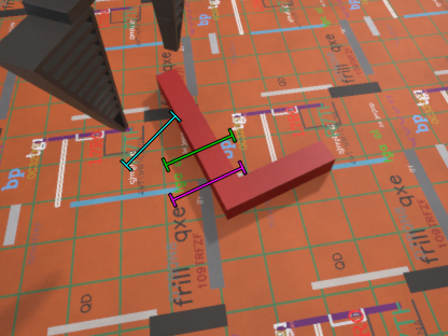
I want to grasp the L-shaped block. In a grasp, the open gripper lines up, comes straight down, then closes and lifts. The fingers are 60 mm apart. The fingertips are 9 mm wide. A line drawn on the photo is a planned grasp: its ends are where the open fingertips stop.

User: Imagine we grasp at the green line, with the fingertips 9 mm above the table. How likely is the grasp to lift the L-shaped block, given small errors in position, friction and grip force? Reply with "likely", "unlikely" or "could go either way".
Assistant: likely
